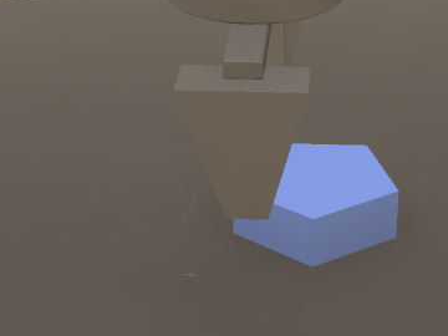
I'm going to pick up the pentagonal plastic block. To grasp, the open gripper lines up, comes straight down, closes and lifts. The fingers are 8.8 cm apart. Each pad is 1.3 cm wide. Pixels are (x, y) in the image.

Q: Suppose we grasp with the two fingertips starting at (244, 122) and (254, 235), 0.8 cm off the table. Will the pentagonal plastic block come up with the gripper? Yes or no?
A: No
